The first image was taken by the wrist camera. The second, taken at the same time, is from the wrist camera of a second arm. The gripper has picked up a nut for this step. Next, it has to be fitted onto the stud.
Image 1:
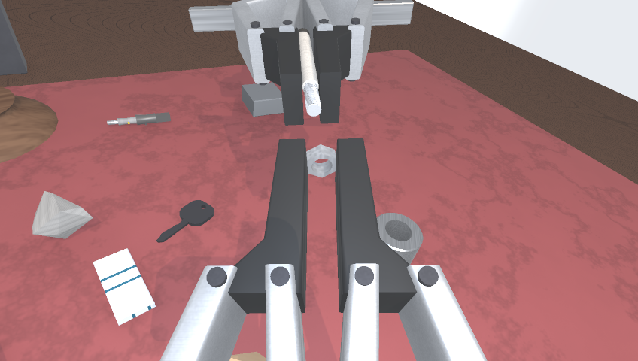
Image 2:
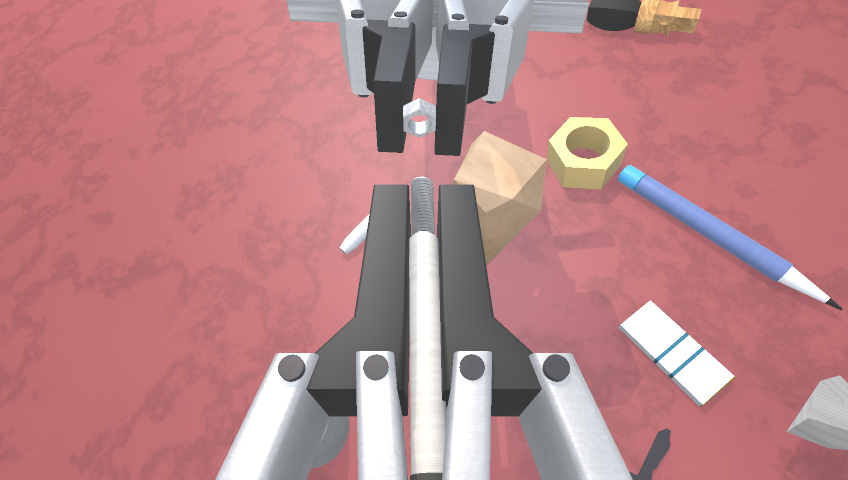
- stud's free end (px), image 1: [314, 110]
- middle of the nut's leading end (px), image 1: [320, 156]
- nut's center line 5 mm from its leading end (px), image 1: [321, 166]
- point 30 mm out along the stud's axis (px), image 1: [321, 161]
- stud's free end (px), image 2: [421, 183]
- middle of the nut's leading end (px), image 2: [419, 124]
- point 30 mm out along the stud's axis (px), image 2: [419, 104]
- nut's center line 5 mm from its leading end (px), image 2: [419, 113]
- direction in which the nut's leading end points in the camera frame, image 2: [0.03, 0.82, -0.57]
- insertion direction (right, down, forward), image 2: [0.02, 0.85, -0.53]
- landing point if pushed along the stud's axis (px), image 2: [421, 189]
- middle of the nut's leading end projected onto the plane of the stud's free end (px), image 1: [314, 115]
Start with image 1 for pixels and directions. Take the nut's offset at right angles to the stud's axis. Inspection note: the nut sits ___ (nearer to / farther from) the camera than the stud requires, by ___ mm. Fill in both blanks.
Farther from, 2 mm
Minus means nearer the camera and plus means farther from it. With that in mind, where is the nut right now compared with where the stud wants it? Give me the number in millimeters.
+2 mm
